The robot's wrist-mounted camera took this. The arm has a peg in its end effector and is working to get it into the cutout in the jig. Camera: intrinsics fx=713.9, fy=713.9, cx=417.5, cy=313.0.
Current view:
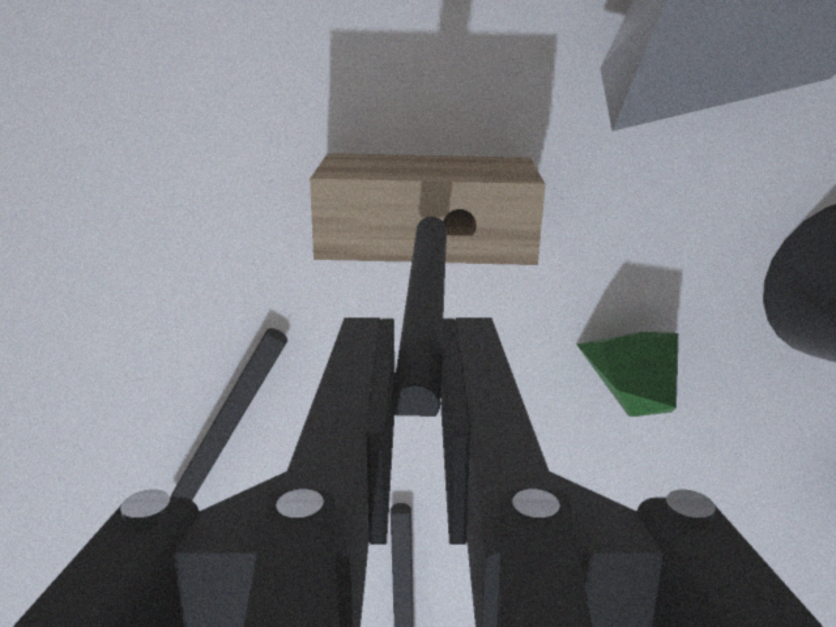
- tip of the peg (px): x=431, y=230
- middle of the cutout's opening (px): x=459, y=225
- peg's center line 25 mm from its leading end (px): x=428, y=269
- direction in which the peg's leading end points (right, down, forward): [0.05, -0.46, 0.89]
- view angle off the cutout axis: 17°
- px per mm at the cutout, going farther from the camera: 3.7
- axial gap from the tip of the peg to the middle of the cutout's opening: 0.4 cm
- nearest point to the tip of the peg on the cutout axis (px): x=459, y=230
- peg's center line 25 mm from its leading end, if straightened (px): x=430, y=264
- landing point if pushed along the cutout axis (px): x=431, y=225
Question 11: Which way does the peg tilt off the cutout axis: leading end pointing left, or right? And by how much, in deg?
2° right
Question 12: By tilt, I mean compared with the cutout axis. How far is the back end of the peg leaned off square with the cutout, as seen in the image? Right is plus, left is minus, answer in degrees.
-2°
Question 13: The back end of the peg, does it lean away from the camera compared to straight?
Yes
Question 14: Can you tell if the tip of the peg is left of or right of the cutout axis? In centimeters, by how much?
0.7 cm left
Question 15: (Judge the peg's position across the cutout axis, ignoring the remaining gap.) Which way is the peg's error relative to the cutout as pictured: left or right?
Left
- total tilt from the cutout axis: 3°
